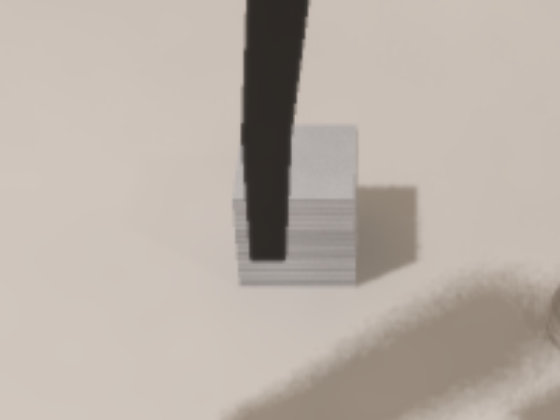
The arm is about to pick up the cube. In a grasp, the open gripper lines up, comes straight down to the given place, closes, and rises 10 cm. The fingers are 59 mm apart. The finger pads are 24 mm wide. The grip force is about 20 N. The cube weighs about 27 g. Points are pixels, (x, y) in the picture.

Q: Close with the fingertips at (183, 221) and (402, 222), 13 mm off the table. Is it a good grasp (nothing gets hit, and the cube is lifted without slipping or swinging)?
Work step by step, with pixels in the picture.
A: Way in: clear.
The fingers overlap it by 18 mm from their tips.
Width at the pads: 30 mm
Once gripped, the pads press on it head-on.
Weight: about 27 g
Center of mass: (298, 205), 7 mm horizontally from the middle of where it's gripped
The pads can hold that.
Answer: Yes.
